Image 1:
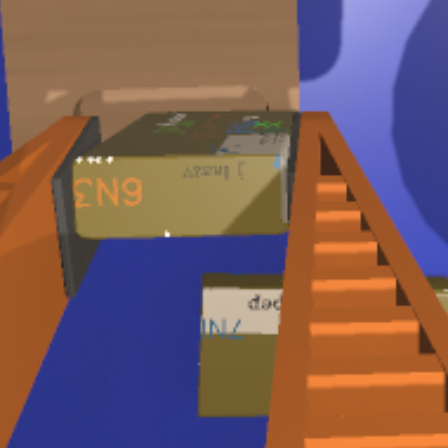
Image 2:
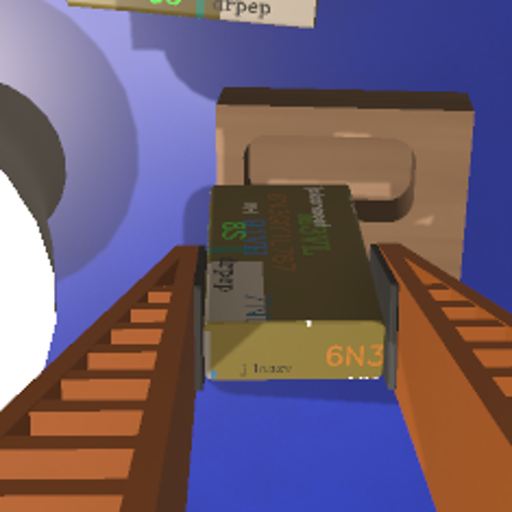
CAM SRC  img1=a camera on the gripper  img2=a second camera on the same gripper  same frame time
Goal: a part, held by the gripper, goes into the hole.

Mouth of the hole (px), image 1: (173, 138)
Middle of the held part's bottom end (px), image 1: (223, 141)
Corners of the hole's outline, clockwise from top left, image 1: (70, 90), (268, 84), (271, 183), (77, 192)
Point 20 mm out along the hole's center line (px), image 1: (168, 163)
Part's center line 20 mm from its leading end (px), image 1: (208, 161)
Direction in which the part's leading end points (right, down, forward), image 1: [-0.05, -0.16, 0.99]
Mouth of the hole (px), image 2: (328, 179)
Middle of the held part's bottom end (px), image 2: (279, 208)
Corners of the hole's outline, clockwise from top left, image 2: (243, 133), (417, 138), (412, 223), (243, 217)
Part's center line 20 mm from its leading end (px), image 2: (285, 261)
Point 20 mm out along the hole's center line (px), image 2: (325, 219)
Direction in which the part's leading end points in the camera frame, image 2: [0.00, -0.42, 0.91]
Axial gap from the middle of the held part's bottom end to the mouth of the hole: 0.012 m
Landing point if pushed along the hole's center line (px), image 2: (284, 185)
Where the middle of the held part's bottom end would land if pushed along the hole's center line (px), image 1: (223, 127)

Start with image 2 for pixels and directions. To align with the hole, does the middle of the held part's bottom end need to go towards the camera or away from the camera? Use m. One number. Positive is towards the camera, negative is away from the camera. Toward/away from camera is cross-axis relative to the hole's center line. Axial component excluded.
0.002

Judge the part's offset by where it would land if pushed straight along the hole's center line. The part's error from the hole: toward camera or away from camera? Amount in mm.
Away from camera, 2 mm.

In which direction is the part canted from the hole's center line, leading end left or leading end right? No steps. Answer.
Left

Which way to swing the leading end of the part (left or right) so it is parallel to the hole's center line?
Right

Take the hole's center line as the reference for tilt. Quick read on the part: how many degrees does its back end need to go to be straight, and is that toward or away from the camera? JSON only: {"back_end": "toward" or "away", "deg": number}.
{"back_end": "toward", "deg": 3}

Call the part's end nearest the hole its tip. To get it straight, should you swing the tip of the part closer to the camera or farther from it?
farther

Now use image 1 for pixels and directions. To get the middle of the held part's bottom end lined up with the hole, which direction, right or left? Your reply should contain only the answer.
Left
